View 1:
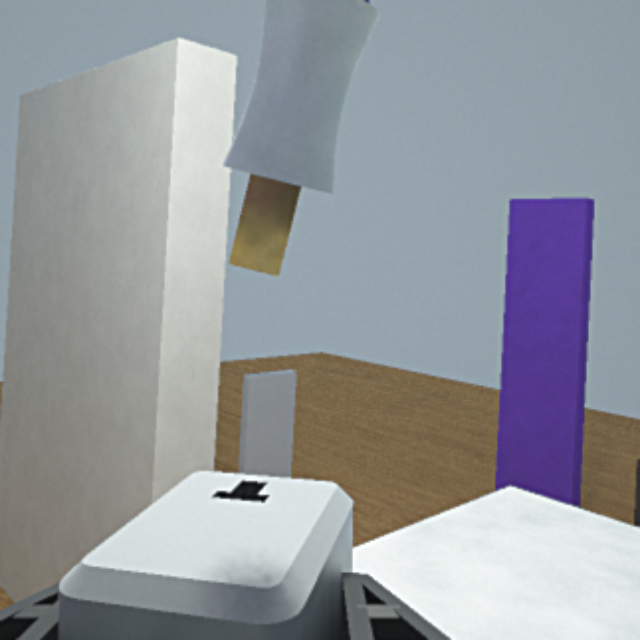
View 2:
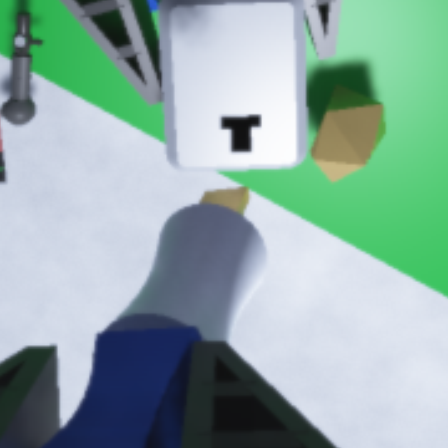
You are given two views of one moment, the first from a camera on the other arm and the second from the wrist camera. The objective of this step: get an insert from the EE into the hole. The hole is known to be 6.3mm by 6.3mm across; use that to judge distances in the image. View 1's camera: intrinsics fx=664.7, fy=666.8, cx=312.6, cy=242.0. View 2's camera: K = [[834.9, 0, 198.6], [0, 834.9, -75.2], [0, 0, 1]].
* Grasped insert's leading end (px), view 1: [256, 267]
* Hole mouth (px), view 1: [246, 490]
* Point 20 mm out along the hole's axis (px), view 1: [247, 316]
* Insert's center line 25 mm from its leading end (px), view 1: [311, 42]
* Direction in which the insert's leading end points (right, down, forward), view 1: [-0.25, 0.97, 0.09]
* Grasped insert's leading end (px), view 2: [232, 208]
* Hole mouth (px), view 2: [241, 134]
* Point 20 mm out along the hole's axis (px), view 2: [248, 206]
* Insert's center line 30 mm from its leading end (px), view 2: [155, 379]
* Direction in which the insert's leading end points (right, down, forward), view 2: [0.26, -0.18, 0.95]
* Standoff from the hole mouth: 25.7 mm
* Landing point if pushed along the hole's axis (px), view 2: [226, 115]
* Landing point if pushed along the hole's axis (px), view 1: [255, 502]
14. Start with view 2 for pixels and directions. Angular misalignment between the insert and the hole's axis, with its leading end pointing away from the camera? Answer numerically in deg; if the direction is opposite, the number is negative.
3.3
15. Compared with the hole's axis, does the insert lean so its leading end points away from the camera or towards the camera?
Away
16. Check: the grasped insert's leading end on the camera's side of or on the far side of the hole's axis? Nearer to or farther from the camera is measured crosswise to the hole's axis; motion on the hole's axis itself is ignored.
Camera's side
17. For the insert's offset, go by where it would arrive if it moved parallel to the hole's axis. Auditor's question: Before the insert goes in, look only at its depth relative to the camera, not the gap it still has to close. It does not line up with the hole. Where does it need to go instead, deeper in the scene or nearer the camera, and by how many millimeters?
Deeper in the scene, 3.4 mm
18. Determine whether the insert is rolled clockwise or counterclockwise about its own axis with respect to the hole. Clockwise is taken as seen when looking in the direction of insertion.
Counterclockwise
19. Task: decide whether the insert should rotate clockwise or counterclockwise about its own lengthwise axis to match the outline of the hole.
Clockwise
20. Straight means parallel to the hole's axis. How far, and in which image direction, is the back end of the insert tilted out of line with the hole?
14.9° to the left
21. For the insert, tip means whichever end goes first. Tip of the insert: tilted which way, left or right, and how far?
14.9° to the right
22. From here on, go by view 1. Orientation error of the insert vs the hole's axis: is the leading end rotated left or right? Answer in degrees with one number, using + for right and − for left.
-13.3
